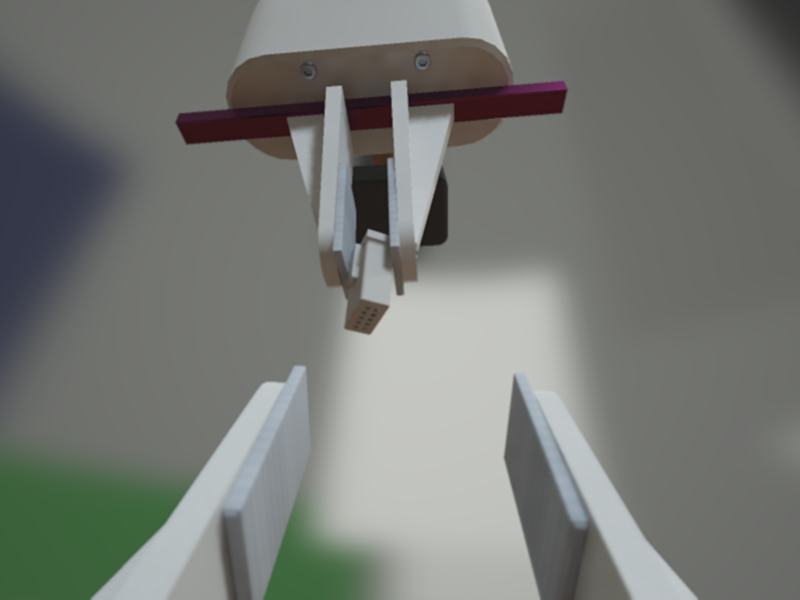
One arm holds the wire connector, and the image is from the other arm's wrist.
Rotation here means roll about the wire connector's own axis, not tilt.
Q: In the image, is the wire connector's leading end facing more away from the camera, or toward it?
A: Toward
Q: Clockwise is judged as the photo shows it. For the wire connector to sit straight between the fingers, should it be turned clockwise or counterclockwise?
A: Counterclockwise
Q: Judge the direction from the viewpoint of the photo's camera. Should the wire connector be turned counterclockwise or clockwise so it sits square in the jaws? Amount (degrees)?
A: Counterclockwise, 26°
